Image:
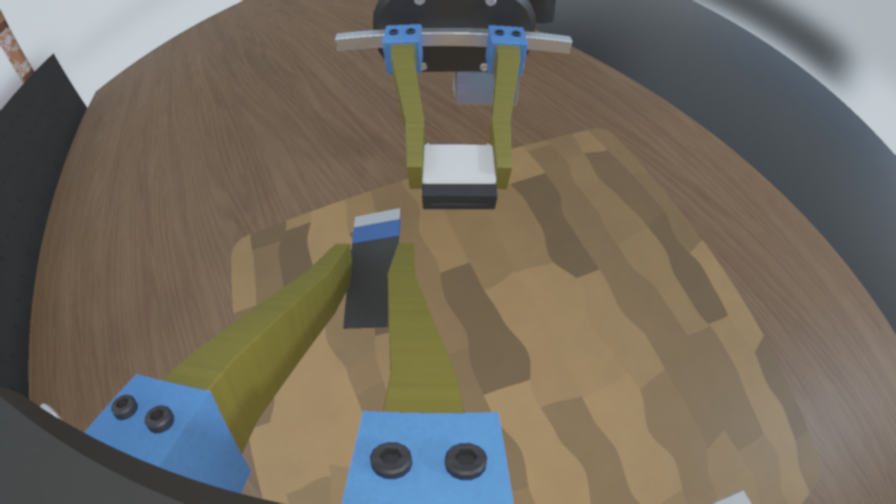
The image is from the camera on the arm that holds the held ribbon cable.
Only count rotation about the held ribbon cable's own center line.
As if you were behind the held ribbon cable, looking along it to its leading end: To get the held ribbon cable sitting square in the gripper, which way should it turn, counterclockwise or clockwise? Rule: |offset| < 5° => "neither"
clockwise
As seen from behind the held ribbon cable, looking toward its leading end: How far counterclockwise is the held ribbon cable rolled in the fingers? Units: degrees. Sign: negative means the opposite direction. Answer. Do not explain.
19
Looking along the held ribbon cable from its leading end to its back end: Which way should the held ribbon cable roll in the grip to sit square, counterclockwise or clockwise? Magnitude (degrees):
counterclockwise, 19°
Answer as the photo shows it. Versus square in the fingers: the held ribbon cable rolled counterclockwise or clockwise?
counterclockwise
